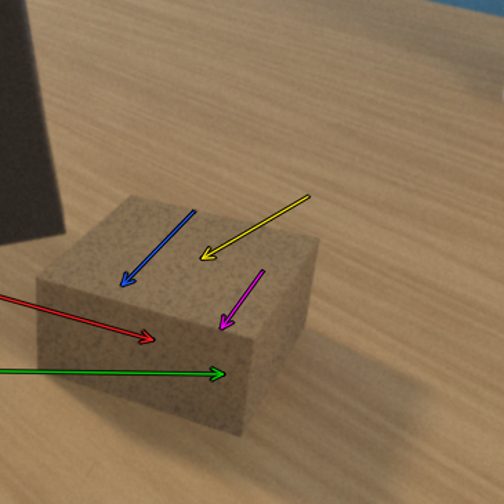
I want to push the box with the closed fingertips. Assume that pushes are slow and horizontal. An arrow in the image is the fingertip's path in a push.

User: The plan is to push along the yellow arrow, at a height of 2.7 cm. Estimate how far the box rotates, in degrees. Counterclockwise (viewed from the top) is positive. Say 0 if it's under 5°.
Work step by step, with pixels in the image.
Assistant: The push goes from (308, 196) to (202, 258).
In the image, it goes mostly left.
The center of mass is at (180, 303). Projected to the push's height, it's at (182, 269).
The push's line passes through the center of mass.
Pushing left, through the center of mass, slides it with almost no turn.
Answer: 0
